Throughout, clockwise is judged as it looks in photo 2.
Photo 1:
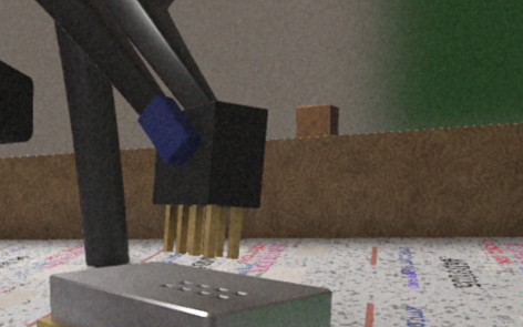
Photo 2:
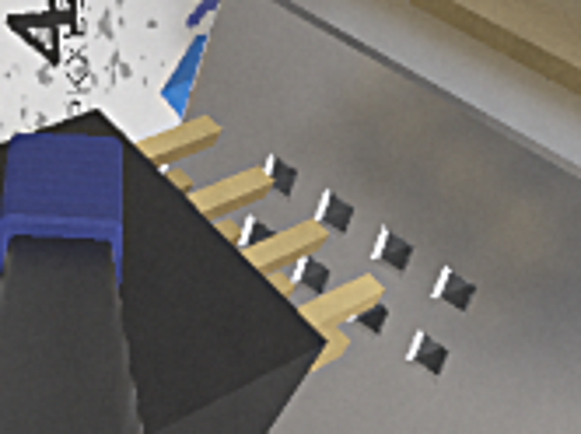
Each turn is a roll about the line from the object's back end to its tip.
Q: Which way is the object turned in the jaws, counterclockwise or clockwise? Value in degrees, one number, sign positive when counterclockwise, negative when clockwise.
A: -24
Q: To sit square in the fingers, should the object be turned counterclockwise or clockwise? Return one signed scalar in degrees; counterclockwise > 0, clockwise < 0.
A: 24
